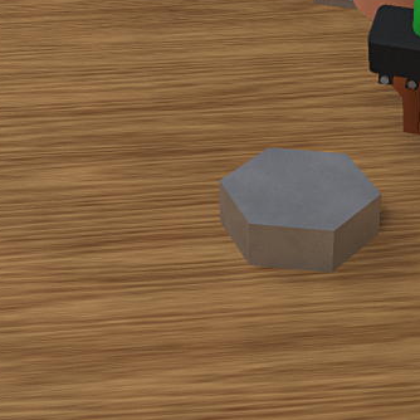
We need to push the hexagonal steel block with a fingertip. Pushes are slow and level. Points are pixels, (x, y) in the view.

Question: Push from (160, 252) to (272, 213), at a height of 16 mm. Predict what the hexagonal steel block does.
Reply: It slides along with almost no turn.
